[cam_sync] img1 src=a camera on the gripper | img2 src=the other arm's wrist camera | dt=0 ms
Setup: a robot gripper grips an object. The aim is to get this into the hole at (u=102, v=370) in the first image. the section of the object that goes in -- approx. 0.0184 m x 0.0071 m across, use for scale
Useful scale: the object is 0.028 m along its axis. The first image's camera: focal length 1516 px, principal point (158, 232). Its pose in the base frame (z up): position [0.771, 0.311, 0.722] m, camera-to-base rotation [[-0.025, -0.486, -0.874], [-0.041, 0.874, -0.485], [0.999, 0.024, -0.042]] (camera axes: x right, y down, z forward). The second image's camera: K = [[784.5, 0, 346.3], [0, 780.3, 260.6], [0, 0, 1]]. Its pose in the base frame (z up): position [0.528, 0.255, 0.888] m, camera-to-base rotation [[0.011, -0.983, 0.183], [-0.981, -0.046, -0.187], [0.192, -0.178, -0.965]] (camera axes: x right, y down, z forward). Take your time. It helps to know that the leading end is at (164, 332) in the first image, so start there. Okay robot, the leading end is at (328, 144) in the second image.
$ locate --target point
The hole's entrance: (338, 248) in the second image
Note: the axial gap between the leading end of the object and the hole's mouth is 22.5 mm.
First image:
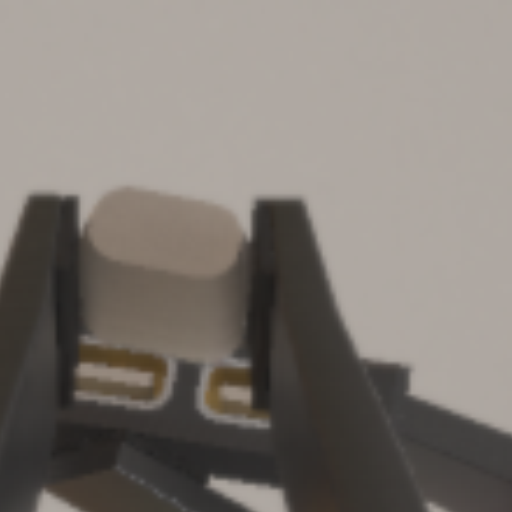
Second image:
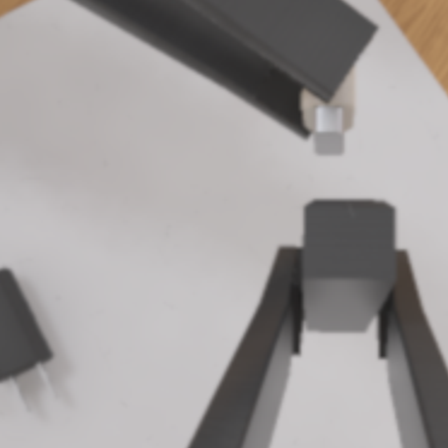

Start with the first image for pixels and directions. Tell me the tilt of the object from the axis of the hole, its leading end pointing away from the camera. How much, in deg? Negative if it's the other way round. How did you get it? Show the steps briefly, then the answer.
If it were straight, the object would be seen about 25° from end-on
It's seen about 25° from end-on
Its rear end leans 25 - 25 = 0°
Final answer: 0
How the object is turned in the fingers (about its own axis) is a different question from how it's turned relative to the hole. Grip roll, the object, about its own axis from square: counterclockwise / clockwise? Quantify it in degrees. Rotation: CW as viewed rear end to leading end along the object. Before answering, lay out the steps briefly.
Across its leading end, its midline runs from (96, 318) to (231, 346)
Square in the fingers, that would run from (94, 331) to (233, 333)
So it's rolled about 12° clockwise
Final answer: Clockwise, 12°
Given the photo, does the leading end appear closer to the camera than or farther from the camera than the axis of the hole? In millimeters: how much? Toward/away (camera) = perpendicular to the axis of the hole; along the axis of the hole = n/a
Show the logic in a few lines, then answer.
The first image: leading end at (164, 332), hole at (102, 370)
The second image: leading end at (328, 144), hole at (338, 248)
Let g be the gap along the axis, d the offset away from the first image's camera, and s the offset to the right in the first image
s ≈ 9.3 mm
In the first image it looks 3.2 mm out along the axis: 0.41 g + 0.91 d - 0.05 s = 3.2
In the second image it looks 24.4 mm out along the axis: 0.97 g - 0.08 d + 0.21 s = 24.4
Solving: g = 22.6 mm, d = -6.2 mm
Final answer: Closer, 6.2 mm
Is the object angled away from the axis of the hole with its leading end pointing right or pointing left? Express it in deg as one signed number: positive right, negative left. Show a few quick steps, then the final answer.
Leading end at (164, 332)
20 mm back along its center line: (164, 263)
If it were straight, that would be at (156, 261)
The difference has a component of 8.1 px right
At about 8.25 px/mm, that's 8.1 / 8.25 = 1.0 mm
Its rear end leans asin(1.0 / 20) = 3° that way, so its leading end points left
Final answer: -3
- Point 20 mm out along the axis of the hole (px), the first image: (90, 310)
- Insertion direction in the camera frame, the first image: [0.05, 0.49, 0.87]
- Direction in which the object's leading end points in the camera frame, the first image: [0.00, 0.48, 0.88]
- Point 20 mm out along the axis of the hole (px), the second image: (339, 170)
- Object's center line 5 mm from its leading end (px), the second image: (329, 124)
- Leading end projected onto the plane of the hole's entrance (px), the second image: (327, 237)
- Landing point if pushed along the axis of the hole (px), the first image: (171, 399)
